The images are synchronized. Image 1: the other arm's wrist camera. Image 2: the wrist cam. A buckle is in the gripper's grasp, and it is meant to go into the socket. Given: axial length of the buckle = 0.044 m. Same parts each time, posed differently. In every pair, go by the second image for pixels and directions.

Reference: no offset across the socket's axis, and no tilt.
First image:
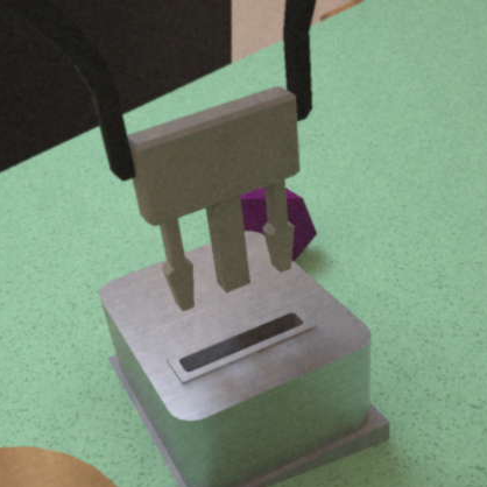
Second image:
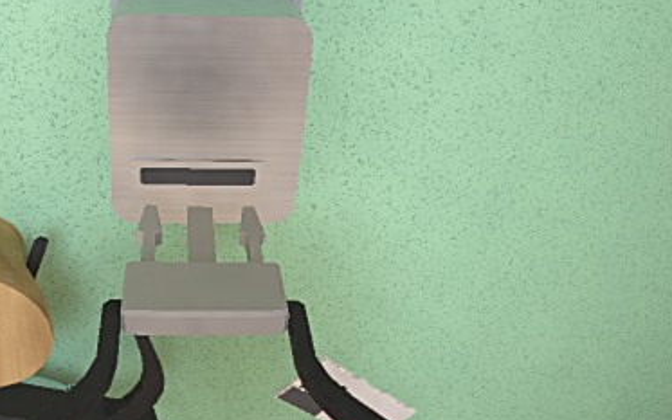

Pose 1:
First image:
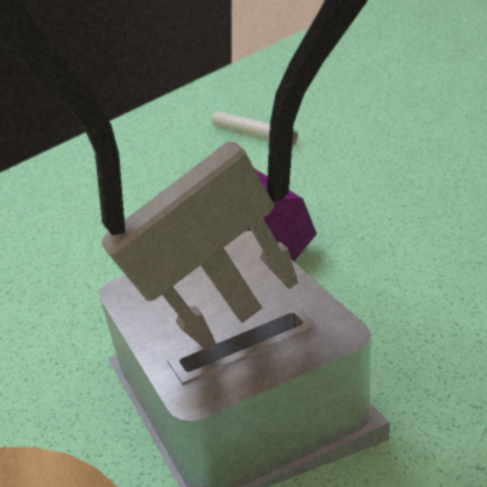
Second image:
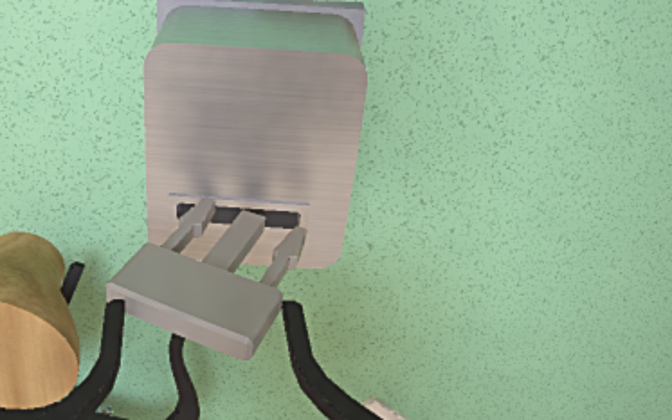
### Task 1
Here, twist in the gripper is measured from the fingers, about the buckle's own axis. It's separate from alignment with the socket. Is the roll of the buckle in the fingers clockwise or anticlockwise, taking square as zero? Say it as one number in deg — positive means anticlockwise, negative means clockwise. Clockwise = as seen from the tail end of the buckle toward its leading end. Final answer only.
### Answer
0.6
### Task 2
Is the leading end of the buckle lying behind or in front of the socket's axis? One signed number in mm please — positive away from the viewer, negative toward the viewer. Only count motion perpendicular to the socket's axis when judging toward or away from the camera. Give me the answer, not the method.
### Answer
-3.6
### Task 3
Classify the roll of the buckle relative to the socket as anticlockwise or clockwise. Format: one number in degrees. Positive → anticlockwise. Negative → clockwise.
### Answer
-0.9
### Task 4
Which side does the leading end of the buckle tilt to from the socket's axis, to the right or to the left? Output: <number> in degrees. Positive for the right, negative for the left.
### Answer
20.8
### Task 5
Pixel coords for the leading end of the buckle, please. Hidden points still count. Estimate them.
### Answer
(254, 219)

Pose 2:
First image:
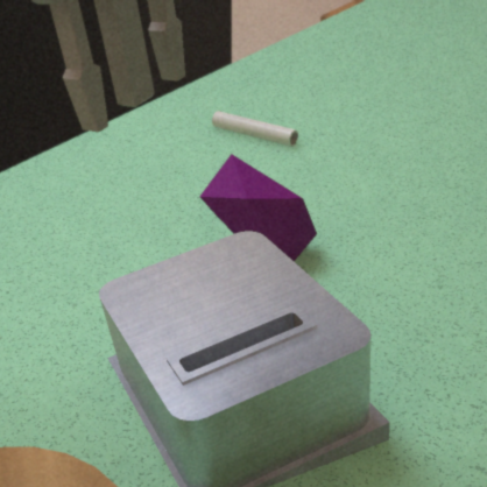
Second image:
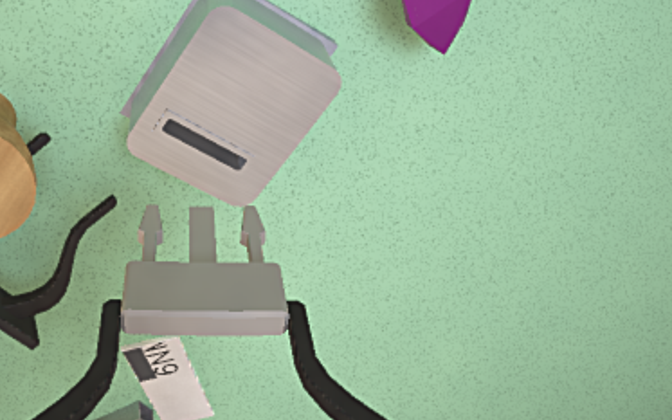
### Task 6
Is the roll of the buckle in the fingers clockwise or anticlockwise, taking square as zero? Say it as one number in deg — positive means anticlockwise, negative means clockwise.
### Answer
0.0
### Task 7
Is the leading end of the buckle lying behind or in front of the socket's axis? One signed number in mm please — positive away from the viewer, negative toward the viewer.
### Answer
-16.2
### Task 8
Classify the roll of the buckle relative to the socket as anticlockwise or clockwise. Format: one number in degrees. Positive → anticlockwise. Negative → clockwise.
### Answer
30.2
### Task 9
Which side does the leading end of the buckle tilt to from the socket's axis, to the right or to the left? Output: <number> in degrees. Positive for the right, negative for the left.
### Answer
0.5
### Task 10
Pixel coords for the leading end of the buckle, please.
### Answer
(201, 212)

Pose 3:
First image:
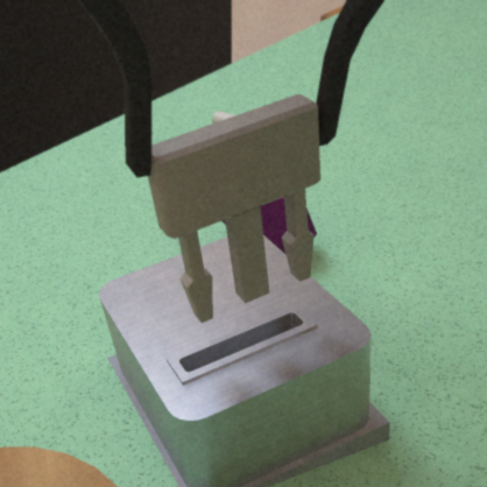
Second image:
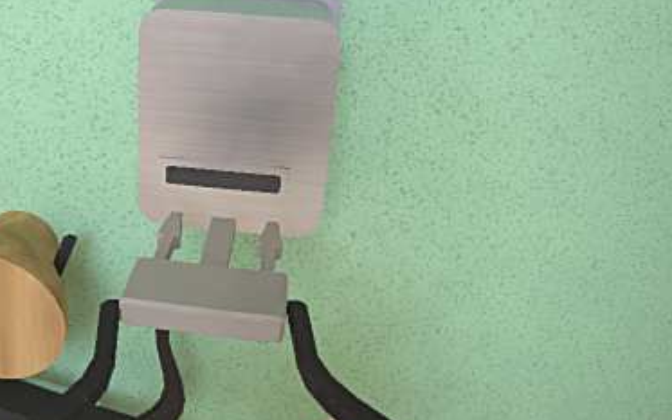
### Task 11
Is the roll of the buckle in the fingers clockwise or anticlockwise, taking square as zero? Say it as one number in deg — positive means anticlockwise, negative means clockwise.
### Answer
-0.4
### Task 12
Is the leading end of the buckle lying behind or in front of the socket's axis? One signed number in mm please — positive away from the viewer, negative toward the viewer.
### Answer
4.6
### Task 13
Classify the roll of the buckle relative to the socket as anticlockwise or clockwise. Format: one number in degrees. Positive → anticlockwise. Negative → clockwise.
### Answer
0.0
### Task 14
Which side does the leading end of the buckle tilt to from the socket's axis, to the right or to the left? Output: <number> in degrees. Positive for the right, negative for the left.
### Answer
0.8
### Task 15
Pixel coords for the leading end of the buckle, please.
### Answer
(223, 224)
